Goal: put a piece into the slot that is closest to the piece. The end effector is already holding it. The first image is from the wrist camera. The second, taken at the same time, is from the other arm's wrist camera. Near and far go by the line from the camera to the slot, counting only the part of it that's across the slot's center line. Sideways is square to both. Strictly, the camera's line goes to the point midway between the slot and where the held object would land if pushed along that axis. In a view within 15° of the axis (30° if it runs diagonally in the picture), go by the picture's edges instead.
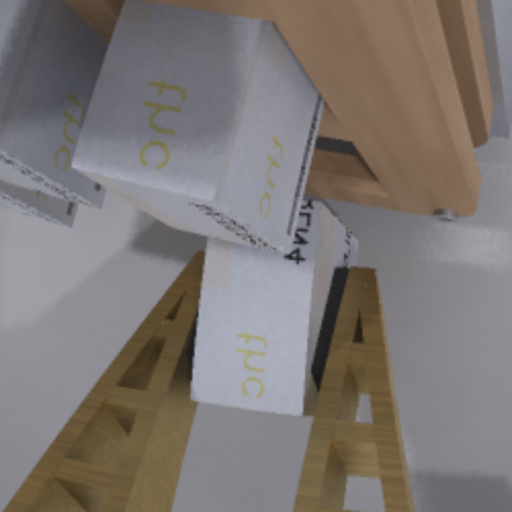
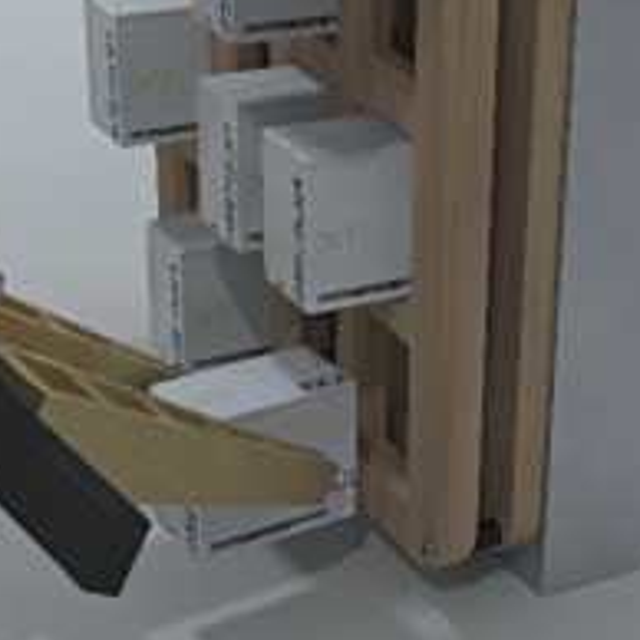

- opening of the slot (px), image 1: [308, 161]
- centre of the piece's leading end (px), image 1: [291, 217]
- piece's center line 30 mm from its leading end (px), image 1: [273, 410]
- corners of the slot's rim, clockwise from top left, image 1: [229, 123], [341, 143], [377, 192], [282, 175]
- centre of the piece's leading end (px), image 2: [331, 429]
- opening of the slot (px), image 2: [379, 400]
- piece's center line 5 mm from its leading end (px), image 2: [306, 436]
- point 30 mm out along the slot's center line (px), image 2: [217, 437]
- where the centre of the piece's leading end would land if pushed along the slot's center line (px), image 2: [373, 419]
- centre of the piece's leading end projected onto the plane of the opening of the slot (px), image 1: [302, 167]

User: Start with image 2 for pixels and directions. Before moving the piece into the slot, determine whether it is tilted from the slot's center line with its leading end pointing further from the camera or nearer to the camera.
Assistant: further

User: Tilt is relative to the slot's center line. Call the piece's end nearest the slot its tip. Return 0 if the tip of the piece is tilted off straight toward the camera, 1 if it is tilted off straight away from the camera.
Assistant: 1

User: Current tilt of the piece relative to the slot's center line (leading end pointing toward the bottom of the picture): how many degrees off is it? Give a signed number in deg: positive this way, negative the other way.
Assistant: -2.7

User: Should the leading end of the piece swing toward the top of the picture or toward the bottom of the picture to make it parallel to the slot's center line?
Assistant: down

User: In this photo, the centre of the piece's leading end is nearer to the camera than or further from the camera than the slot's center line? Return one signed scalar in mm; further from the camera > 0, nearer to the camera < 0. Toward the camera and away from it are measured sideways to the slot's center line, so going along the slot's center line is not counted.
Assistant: 4.6

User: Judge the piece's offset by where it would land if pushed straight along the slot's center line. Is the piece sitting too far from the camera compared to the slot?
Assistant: Yes

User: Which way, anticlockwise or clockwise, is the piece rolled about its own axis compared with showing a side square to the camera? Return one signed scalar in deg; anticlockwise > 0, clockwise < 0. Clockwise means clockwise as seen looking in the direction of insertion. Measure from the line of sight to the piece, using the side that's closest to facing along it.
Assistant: -32.8
